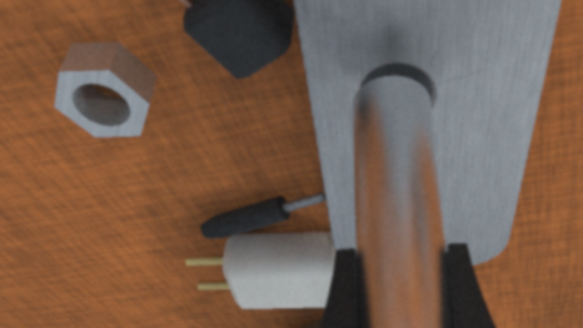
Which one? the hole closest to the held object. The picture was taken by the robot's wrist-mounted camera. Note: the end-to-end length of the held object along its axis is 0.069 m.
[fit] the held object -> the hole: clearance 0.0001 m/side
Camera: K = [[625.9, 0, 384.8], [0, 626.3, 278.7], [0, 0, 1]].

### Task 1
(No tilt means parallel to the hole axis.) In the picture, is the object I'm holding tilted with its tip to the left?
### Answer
Yes
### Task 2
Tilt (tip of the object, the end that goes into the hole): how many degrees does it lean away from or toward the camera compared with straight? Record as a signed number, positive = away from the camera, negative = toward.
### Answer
-5.6°
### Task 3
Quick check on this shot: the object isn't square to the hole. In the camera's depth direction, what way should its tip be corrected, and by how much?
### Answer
Away from the camera, 5.6°
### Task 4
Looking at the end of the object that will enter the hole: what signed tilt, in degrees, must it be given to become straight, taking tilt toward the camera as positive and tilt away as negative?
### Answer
-5.6°
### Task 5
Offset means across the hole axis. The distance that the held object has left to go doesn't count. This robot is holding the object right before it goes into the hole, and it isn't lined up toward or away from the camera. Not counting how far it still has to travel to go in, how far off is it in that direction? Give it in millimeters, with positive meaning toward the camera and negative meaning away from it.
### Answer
+6 mm
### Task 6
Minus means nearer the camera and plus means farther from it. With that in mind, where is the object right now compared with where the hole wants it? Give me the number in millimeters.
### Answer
-6 mm
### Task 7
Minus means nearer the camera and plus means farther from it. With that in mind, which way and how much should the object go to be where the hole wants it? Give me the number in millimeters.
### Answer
+6 mm
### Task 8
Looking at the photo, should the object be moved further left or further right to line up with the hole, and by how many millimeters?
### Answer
Further right, 1 mm
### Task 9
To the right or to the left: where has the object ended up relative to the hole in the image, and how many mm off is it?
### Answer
To the left, 1 mm
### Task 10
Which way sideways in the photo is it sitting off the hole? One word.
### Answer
left
